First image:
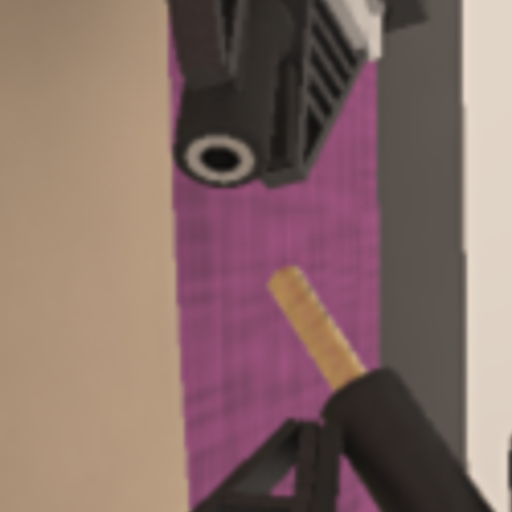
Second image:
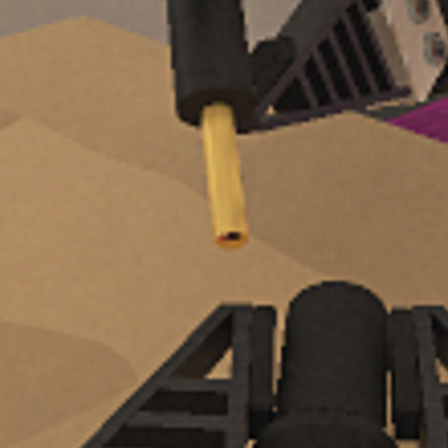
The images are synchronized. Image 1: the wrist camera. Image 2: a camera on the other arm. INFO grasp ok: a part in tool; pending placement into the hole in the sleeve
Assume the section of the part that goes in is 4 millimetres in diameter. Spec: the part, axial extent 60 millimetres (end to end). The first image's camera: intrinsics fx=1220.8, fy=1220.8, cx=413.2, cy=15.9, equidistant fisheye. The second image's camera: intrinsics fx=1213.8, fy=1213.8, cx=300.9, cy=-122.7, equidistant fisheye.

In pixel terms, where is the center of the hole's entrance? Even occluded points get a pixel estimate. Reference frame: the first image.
(220, 159)

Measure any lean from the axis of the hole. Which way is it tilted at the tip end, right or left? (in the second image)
right

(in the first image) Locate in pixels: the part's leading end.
(281, 275)

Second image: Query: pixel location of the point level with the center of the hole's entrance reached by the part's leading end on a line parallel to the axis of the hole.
(223, 291)

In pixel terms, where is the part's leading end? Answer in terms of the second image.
(232, 244)

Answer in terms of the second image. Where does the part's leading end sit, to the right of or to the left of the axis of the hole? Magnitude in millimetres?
12.4 mm left

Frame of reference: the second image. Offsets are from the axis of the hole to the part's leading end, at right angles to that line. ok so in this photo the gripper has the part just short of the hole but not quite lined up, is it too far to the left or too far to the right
too far to the left

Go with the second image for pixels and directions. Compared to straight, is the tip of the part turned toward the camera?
No

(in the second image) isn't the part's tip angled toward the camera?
no

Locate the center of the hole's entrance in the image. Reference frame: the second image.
(337, 316)

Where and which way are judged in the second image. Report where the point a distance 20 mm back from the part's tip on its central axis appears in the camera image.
(214, 94)

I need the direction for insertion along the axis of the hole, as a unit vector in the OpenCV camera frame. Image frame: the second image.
[-0.07, 0.36, -0.93]

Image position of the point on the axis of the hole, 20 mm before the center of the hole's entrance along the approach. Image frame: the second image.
(345, 206)

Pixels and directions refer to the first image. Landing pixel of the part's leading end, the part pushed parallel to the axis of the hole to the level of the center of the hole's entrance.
(285, 219)

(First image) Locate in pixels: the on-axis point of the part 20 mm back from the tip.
(369, 411)

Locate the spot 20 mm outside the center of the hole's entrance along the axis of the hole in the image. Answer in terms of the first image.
(203, 305)

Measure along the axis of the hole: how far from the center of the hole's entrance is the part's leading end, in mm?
8.1 mm

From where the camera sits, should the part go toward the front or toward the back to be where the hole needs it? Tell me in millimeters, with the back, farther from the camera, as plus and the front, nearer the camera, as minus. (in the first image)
-9.6 mm

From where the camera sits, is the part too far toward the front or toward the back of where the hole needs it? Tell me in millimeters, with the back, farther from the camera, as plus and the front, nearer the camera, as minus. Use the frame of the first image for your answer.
+9.6 mm

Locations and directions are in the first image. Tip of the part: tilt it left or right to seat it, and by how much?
Right by 30°

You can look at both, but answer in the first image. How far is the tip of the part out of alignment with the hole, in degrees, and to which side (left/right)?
30 degrees, left
